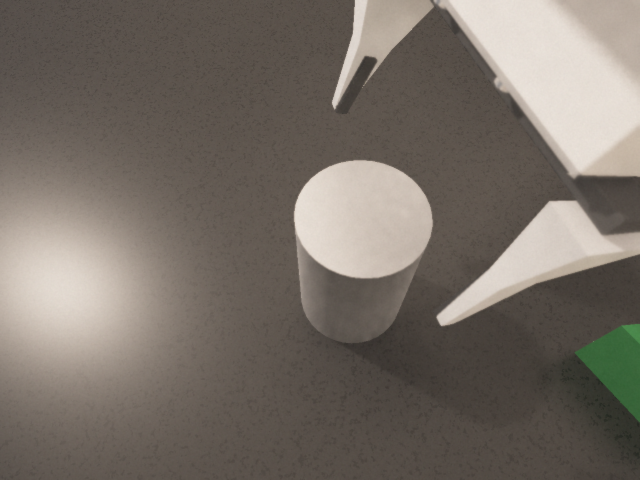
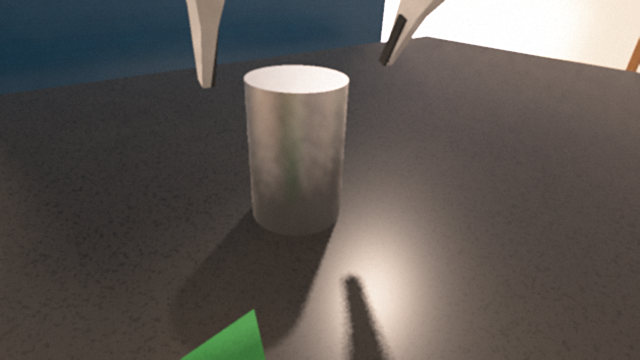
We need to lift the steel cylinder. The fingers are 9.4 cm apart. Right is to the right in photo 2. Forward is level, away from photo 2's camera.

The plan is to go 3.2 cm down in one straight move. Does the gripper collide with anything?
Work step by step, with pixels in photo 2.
Path of the gripper's tip: (306, 72) to (306, 132)
Height above the table: 8.6 cm to 5.4 cm
Nothing is in the way.
Answer: No.
